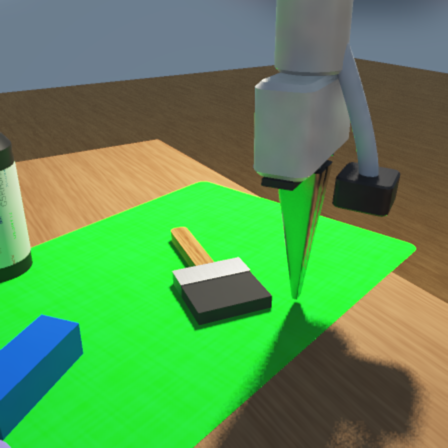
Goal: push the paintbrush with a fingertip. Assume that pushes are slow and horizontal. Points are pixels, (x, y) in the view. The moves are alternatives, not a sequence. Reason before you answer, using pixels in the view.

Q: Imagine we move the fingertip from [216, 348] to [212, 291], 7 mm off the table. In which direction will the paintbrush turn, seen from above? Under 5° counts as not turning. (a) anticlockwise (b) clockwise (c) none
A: Center of mass: [210, 275]
Looking along the push, its line passes 1 mm right of the center of mass.
That leaves almost no lever to turn it.
Answer: c

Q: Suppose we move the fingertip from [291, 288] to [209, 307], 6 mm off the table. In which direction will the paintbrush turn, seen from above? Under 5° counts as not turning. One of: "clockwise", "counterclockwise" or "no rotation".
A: Center of mass: [210, 275]
Looking along the push, its line passes 48 mm left of the center of mass.
Pushing on the left turns it clockwise.
Answer: clockwise

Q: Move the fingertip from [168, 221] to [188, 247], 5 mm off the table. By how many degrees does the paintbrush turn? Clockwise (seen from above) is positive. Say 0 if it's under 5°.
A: Center of mass: [210, 275]
Looking along the push, its line passes 1 mm left of the center of mass.
That leaves almost no lever to turn it.
Answer: 0

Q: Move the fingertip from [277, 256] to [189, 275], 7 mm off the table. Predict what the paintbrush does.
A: Center of mass: [210, 275]
Looking along the push, its line passes 6 mm right of the center of mass.
Pushing on the right turns it counterclockwise.
Answer: It slides, and turns counterclockwise by about 20° (seen from above).

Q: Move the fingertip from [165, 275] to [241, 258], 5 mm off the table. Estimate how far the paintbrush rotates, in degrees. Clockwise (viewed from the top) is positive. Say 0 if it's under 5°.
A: Center of mass: [210, 275]
Looking along the push, its line passes 19 mm left of the center of mass.
Pushing on the left turns it clockwise.
Answer: 39
